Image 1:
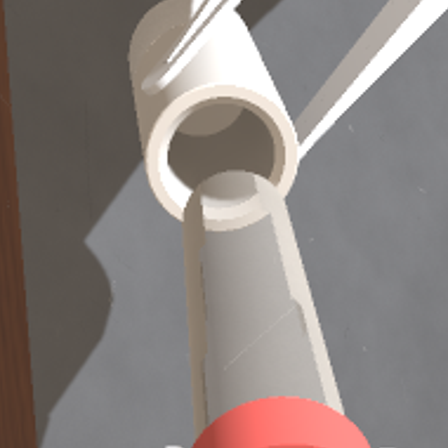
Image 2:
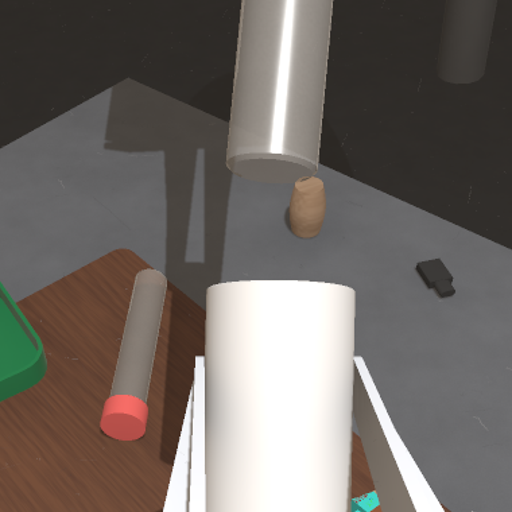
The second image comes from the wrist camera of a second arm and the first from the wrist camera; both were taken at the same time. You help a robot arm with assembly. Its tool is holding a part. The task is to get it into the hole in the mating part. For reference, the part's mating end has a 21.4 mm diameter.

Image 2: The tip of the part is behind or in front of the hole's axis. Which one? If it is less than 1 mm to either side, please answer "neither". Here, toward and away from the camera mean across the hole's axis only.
Behind
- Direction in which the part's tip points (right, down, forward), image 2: [-0.10, 0.99, -0.05]
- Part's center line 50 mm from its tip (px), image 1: [250, 314]
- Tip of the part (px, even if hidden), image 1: [234, 220]
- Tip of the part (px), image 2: [271, 171]
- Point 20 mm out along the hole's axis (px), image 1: [231, 190]
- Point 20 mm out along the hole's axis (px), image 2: [282, 203]
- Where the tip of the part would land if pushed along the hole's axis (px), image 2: [268, 291]
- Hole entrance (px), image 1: [222, 159]
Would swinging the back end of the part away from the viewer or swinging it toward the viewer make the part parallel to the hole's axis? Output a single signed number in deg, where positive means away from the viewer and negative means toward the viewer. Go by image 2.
-1.0
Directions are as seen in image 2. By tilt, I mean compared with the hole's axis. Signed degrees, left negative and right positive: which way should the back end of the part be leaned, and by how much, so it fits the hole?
-4.0°
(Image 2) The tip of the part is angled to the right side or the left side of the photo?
It is angled to the left side.
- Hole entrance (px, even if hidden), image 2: [280, 290]
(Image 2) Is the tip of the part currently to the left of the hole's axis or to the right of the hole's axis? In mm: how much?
Left, 2.7 mm
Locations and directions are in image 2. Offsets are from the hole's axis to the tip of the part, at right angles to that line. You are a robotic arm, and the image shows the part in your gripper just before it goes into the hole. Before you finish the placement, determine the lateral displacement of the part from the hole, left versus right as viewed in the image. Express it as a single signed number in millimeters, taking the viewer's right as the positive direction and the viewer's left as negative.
-2.7 mm
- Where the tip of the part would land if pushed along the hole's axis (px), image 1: [221, 175]
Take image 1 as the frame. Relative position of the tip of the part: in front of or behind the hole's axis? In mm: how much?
Behind, 3.3 mm
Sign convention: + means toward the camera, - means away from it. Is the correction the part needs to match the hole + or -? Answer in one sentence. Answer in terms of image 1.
The correction is +.
